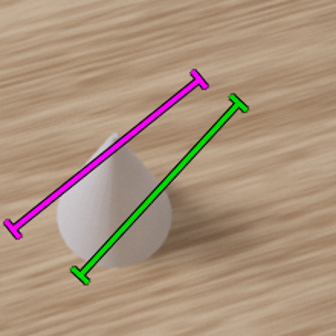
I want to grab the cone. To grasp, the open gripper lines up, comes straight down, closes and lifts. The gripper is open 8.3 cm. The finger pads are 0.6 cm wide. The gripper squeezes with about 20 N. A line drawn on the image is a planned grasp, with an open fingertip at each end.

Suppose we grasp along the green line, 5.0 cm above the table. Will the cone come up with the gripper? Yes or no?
No
